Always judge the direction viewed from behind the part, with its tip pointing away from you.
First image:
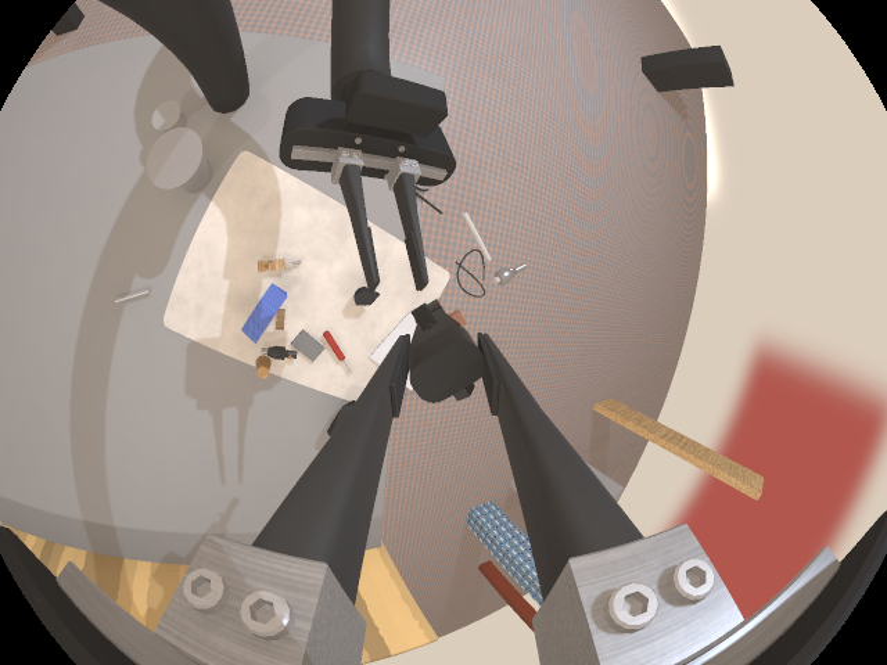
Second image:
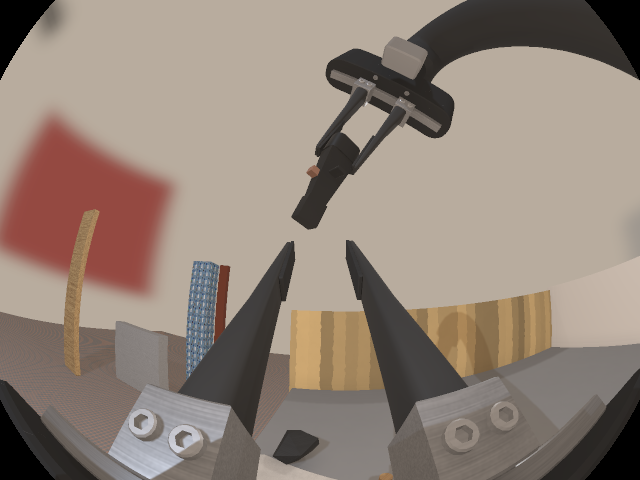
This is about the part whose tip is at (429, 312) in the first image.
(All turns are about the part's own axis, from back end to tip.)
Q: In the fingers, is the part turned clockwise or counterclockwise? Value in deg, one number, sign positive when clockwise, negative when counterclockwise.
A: -30
